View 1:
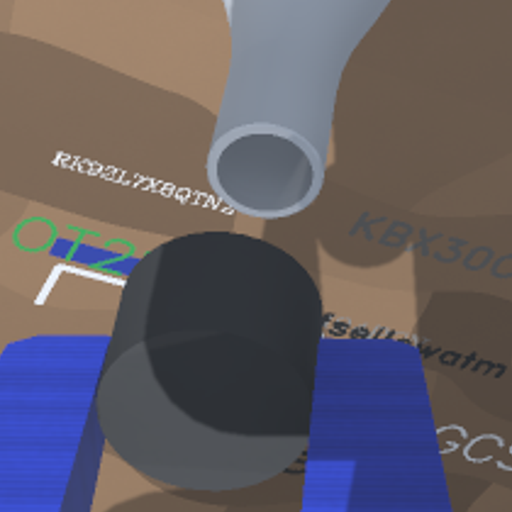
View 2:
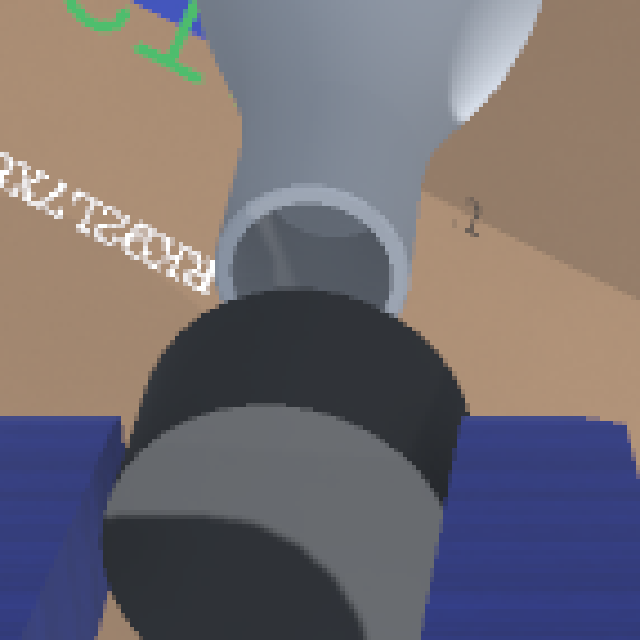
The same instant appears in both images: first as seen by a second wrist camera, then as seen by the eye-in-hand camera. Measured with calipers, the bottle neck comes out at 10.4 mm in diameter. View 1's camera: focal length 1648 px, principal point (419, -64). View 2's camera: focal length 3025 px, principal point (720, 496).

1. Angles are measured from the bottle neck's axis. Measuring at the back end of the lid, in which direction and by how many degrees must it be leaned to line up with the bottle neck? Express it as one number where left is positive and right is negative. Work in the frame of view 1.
+2°
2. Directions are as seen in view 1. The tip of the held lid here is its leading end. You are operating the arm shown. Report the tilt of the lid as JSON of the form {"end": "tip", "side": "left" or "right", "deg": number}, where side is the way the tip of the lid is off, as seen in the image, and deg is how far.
{"end": "tip", "side": "left", "deg": 2}
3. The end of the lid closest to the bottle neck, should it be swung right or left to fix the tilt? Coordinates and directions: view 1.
It should be swung right.
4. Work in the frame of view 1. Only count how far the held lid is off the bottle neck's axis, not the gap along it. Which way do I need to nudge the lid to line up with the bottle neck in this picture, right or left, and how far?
Right, 1.2 mm
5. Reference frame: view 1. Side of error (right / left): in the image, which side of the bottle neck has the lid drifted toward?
Left
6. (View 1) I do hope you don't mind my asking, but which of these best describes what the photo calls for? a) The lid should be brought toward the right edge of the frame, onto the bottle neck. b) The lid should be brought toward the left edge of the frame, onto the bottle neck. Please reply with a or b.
a
